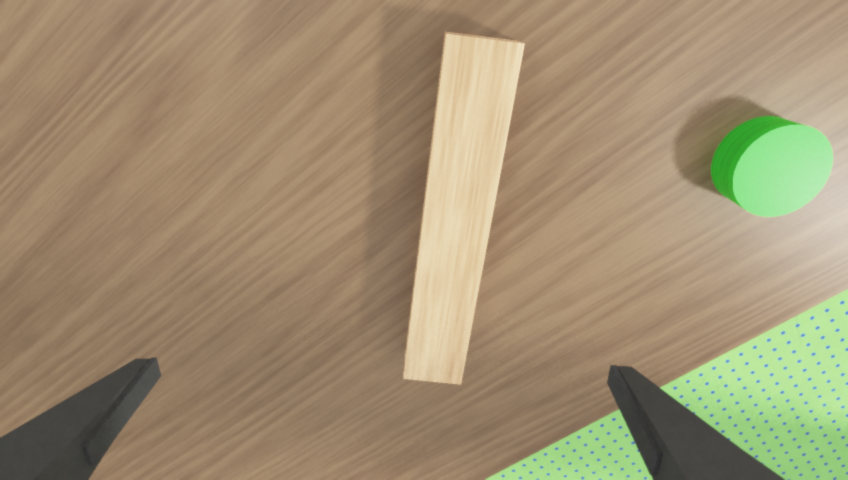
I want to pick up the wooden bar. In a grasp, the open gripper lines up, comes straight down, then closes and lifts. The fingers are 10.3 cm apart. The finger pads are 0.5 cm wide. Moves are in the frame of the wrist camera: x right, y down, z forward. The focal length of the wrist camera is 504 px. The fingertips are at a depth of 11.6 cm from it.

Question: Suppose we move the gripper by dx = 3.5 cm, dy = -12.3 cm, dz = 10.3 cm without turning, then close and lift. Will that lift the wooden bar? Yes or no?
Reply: No
